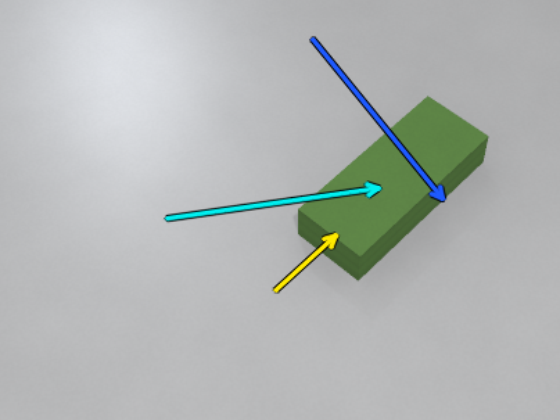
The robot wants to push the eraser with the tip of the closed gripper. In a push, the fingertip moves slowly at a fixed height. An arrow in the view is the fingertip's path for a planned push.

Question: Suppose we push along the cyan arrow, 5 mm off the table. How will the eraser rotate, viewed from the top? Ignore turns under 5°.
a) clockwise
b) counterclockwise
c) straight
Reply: b
